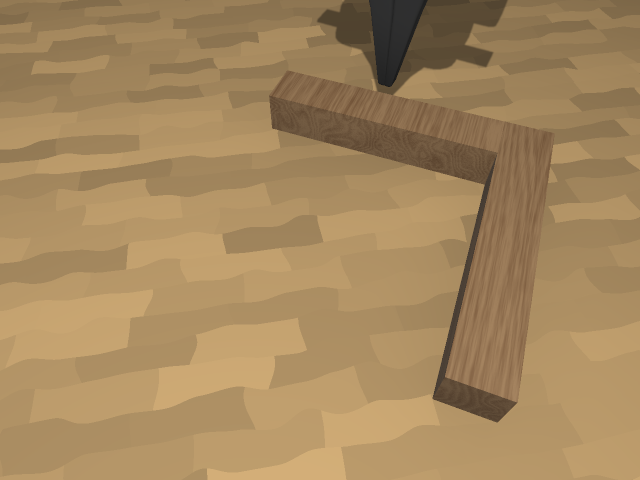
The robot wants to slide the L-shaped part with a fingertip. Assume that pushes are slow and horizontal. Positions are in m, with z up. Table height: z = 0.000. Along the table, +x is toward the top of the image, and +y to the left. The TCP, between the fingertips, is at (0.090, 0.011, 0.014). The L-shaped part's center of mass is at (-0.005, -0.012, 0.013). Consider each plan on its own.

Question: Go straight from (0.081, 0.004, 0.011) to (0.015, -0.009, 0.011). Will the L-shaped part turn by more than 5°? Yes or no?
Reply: No

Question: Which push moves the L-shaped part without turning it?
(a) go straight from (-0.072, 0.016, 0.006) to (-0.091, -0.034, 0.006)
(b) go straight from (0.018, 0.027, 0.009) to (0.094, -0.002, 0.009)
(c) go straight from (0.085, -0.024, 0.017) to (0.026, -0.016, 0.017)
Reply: (c)

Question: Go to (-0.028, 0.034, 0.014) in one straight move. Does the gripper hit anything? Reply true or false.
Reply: true

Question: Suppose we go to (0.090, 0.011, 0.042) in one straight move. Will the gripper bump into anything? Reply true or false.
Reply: false

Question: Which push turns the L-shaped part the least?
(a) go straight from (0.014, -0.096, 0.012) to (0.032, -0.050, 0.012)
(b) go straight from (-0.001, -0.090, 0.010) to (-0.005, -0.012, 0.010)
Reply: (b)

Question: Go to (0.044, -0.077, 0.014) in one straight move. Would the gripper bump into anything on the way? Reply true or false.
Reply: false
